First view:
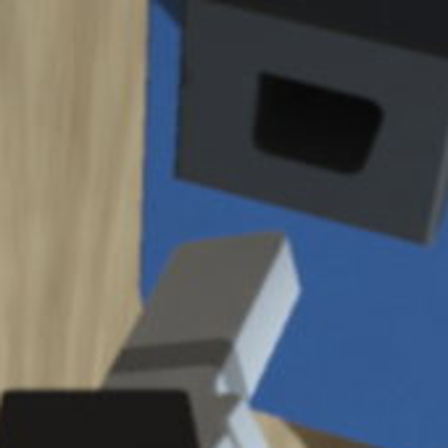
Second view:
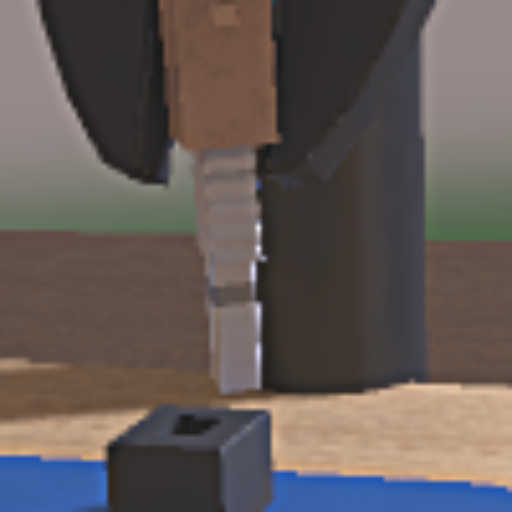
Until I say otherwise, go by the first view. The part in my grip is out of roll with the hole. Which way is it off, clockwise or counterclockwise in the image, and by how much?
Counterclockwise, by 27°.
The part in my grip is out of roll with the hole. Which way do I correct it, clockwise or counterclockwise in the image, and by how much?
Clockwise, by 27°.
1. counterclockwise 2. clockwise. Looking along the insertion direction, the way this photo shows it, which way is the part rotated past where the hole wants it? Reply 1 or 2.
1
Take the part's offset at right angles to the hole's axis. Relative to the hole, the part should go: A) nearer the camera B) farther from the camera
A
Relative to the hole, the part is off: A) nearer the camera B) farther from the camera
B
